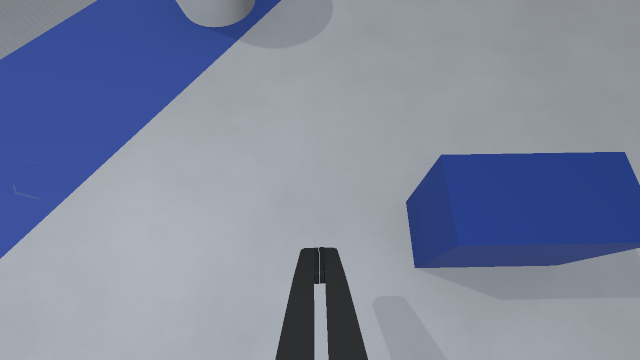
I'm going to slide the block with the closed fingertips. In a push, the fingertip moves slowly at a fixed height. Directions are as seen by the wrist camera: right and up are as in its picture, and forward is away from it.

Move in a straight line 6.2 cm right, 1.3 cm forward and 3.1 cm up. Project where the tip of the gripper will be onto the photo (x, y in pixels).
(459, 175)

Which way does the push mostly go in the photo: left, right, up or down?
right

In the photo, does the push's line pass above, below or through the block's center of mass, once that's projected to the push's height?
Above it

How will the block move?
It slides, and turns clockwise by about 5° (seen from above).

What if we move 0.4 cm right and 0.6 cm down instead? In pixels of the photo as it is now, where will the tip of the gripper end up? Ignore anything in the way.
(328, 267)

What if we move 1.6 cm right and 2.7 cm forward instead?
(351, 239)

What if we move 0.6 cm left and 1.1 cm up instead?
(304, 225)

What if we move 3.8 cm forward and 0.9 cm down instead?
(319, 252)

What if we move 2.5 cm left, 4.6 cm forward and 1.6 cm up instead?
(274, 204)

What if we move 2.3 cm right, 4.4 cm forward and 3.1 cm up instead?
(361, 176)

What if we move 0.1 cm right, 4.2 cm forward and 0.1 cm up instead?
(320, 231)

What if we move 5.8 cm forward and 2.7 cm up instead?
(319, 183)
